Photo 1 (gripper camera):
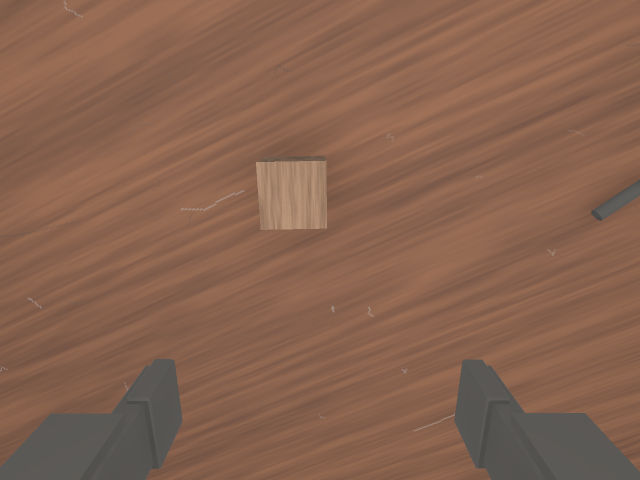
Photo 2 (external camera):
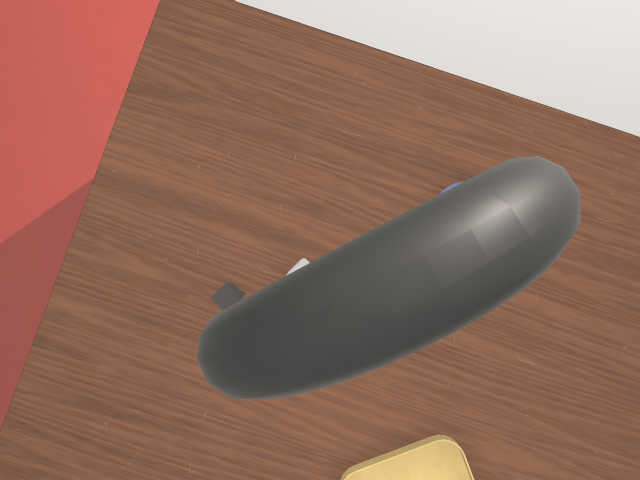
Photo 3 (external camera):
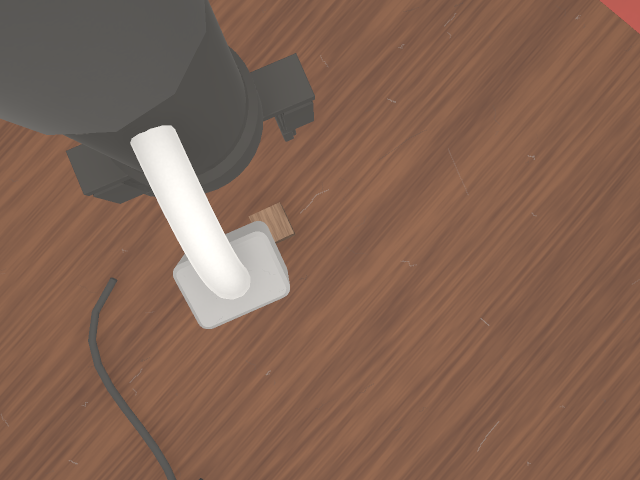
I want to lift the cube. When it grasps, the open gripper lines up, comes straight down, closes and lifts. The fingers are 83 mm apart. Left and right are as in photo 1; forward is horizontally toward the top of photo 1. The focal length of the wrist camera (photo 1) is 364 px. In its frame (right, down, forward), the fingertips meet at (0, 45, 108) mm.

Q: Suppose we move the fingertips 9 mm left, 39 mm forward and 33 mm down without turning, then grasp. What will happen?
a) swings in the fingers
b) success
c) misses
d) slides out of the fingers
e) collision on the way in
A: c

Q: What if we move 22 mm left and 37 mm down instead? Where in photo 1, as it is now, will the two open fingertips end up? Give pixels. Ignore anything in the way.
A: (157, 326) and (367, 326)

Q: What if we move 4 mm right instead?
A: (193, 391) and (471, 391)
